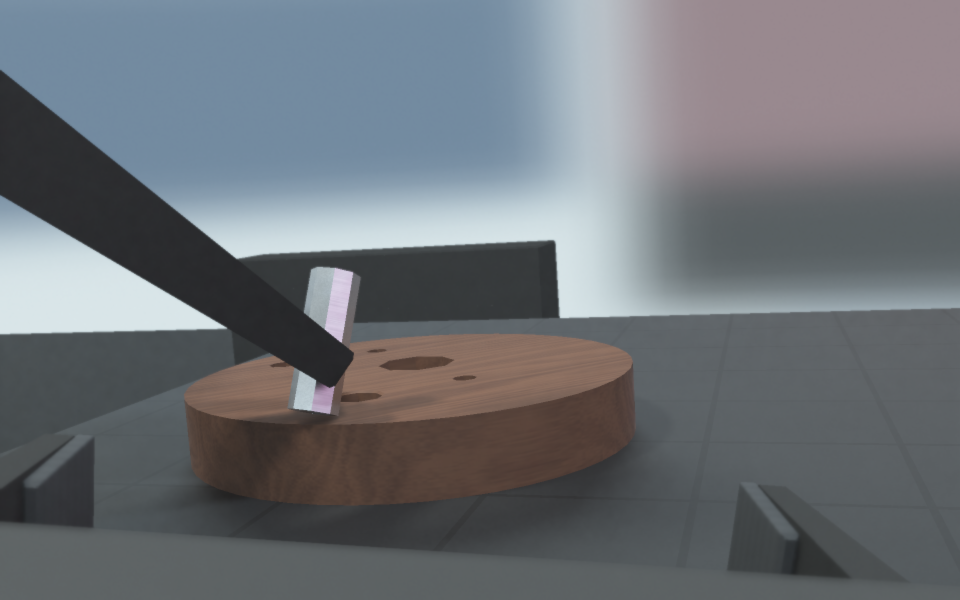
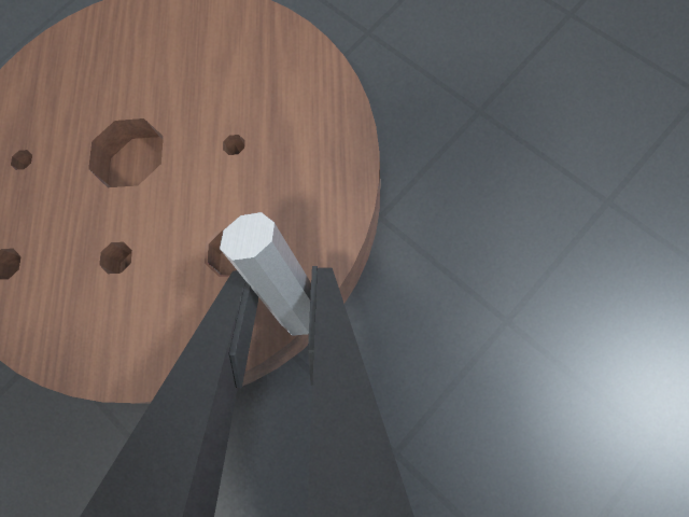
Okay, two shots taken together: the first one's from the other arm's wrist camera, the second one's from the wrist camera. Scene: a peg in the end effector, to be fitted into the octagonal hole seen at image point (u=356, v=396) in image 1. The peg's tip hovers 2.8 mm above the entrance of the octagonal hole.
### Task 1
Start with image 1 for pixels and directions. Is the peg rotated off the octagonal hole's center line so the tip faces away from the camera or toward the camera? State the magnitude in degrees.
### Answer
Toward, 16 degrees
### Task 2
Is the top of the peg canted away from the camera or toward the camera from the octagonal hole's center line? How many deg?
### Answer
Away, 16 degrees
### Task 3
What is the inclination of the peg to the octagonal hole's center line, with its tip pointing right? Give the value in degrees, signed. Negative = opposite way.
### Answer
-14
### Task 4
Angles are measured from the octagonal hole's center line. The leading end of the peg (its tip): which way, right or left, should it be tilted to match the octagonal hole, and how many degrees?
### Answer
Right, 14°
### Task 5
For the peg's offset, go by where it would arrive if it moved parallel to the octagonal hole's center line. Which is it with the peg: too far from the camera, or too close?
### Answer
Too close to the camera, 30.3 mm.
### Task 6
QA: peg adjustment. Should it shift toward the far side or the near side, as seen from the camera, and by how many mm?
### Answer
Far side, 30.3 mm
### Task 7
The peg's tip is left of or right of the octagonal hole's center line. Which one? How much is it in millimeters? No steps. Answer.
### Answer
Left, 13.6 mm
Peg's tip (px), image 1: (312, 412)
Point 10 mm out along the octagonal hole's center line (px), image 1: (354, 365)
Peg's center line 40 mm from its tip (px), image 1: (335, 277)
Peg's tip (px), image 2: (302, 314)
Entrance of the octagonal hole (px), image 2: (230, 251)
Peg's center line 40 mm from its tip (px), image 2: (249, 239)
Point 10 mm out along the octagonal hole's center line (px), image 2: (220, 242)
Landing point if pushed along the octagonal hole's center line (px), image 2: (304, 316)
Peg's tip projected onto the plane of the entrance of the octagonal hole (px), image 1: (313, 421)
